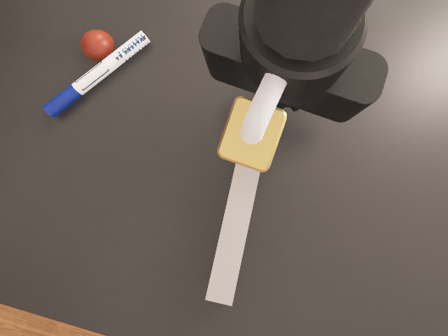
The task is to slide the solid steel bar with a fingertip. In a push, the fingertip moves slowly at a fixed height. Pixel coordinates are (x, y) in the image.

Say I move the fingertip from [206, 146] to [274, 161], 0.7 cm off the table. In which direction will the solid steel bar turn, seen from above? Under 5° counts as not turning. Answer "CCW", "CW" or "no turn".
CW
